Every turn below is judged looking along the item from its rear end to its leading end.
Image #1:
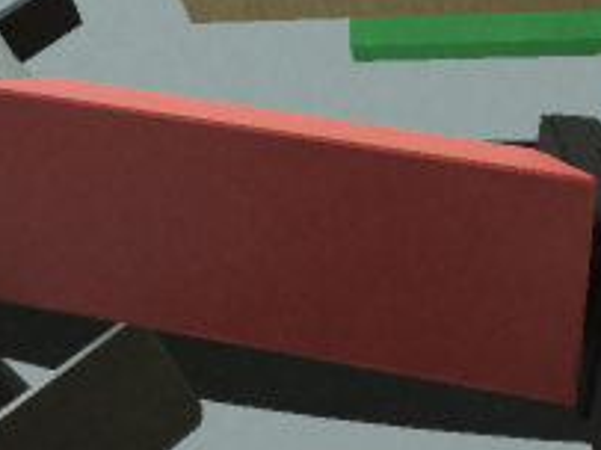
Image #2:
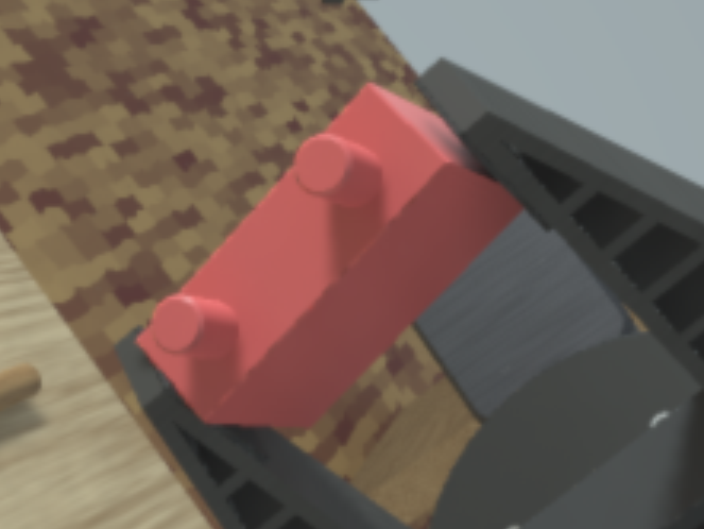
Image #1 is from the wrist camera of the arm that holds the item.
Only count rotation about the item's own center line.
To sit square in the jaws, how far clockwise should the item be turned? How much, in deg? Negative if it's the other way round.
-5
